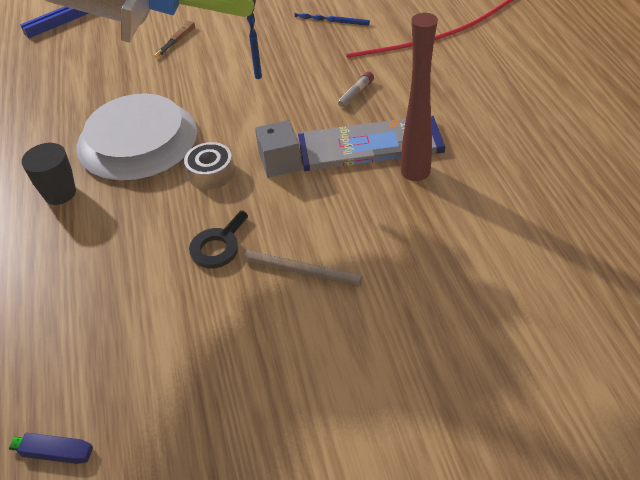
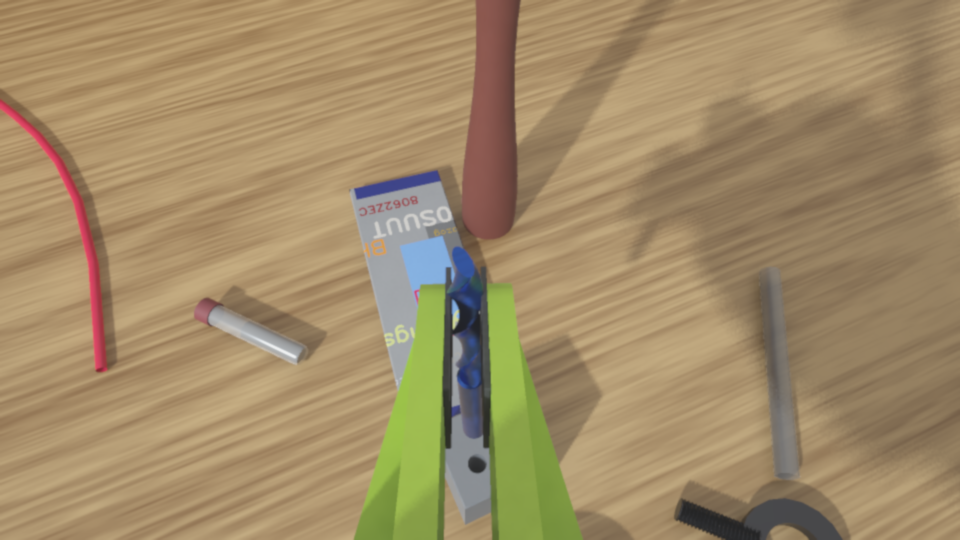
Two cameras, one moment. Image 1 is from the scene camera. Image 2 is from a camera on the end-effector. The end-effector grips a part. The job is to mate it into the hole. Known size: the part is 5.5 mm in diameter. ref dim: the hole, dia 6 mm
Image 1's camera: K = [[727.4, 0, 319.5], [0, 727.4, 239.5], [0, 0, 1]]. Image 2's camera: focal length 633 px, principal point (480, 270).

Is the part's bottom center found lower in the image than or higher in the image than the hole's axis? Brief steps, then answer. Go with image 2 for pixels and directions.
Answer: Bottom at (474, 428), hole at (477, 463)
Gap along the axis ≈ 49.5 mm
Pushed straight in, it lands at (473, 476)
Its miss has a component of 13.0 px toward the bottom of the picture
Scale that way ≈ 3.28 px/mm
Offset = 13.0 / 3.28 = 4.0 mm
So: Lower
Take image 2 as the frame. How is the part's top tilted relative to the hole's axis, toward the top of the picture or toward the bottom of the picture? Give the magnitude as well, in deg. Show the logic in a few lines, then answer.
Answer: Bottom at (474, 428)
50 mm back along its center line: (468, 341)
If it were straight, that would be at (476, 341)
The difference has a component of 0.3 px toward the top of the picture
At about 5.22 px/mm, that's 0.3 / 5.22 = 0.1 mm
Its top leans asin(0.1 / 50) = 0° that way
So: 0°
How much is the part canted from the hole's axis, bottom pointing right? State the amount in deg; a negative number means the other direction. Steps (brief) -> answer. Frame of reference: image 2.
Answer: Bottom at (474, 428)
50 mm back along its center line: (468, 341)
If it were straight, that would be at (476, 341)
The difference has a component of 7.9 px left
At about 5.71 px/mm, that's 7.9 / 5.71 = 1.4 mm
Its top leans asin(1.4 / 50) = 2° that way, so its bottom points right
So: 2
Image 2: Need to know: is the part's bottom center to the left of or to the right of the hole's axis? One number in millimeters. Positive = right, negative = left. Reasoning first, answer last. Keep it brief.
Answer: Bottom at (474, 428), hole at (477, 463)
Gap along the axis ≈ 49.5 mm
Pushed straight in, it lands at (473, 476)
Its miss has a component of 4.2 px left
Scale that way ≈ 3.21 px/mm
Offset = 4.2 / 3.21 = 1.3 mm
So: -1.3
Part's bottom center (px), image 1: (258, 77)
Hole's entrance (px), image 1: (270, 131)
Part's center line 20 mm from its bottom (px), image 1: (255, 53)
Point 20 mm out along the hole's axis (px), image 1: (267, 110)
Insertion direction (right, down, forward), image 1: [0.05, 0.66, 0.75]
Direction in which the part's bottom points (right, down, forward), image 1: [0.05, 0.68, 0.73]
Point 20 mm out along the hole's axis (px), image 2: (478, 445)
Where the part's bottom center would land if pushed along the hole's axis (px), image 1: (265, 129)
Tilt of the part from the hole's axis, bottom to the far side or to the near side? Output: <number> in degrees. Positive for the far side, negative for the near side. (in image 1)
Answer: -1
